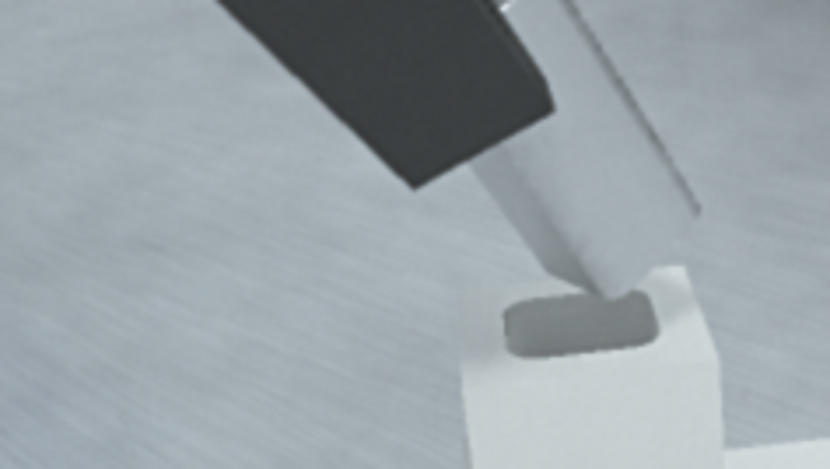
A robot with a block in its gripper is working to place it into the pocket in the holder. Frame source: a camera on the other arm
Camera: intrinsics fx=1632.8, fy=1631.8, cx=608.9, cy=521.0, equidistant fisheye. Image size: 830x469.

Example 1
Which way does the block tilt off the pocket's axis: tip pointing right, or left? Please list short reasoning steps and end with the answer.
Tip at (621, 237)
10 mm back along its center line: (574, 168)
If it were straight, that would be at (613, 143)
The difference has a component of 40.9 px left
At about 10.27 px/mm, that's 40.9 / 10.27 = 4.0 mm
Its back end leans asin(4.0 / 10) = 24° that way, so its tip points right
Answer: right

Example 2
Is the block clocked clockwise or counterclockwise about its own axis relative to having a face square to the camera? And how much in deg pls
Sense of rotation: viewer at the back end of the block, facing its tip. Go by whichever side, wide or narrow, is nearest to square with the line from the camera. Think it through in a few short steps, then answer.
Across its tip, its midline runs from (575, 286) to (666, 189)
Square to the camera, that would run from (563, 276) to (680, 198)
So it's rolled about 22° counterclockwise
Answer: 22° counterclockwise

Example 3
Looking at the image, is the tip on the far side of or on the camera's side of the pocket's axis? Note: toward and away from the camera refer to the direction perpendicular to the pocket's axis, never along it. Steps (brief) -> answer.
Tip at (621, 237), pocket at (580, 322)
Gap along the axis ≈ 10.2 mm
Pushed straight in, it lands at (629, 329)
Its miss has a component of 11.7 px towards the camera
Scale that way ≈ 3.89 px/mm
Offset = 11.7 / 3.89 = 3.0 mm
Answer: camera's side

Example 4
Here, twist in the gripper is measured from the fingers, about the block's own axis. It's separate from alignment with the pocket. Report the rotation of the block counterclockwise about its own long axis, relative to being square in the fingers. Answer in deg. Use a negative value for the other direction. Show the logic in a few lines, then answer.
Across its tip, its midline runs from (575, 286) to (666, 189)
Square in the fingers, that would run from (560, 269) to (683, 205)
So it's rolled about 32° counterclockwise
Answer: 32

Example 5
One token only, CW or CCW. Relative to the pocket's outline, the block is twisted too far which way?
CCW

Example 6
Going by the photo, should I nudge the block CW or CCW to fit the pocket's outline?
Nudge it 32° CW.

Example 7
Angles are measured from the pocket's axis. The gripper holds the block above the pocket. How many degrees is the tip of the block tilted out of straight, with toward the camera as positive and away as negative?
-18°

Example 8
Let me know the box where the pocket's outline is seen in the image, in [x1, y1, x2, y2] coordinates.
[501, 285, 665, 362]

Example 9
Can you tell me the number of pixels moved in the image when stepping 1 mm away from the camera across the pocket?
3.8

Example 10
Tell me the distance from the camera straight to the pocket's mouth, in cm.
17.1 cm

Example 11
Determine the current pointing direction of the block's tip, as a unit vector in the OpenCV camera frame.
[0.46, 0.57, 0.69]
